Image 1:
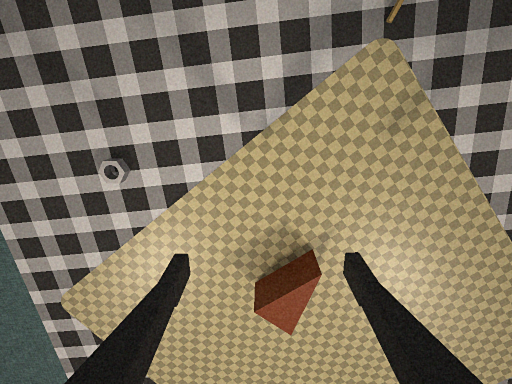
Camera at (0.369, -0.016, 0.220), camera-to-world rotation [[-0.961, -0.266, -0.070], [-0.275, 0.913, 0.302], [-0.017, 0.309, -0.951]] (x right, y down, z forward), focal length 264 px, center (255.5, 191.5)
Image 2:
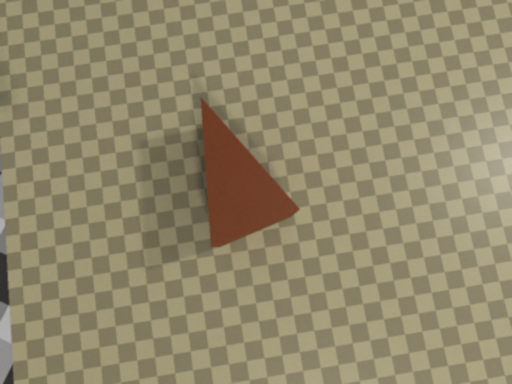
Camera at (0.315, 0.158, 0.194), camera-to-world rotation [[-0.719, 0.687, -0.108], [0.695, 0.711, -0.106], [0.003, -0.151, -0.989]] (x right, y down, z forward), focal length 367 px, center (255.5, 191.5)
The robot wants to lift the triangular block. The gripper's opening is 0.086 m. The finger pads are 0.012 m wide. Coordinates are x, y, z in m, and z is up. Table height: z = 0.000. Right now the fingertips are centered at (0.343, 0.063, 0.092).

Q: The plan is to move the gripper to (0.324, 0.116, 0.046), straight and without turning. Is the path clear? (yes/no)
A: yes
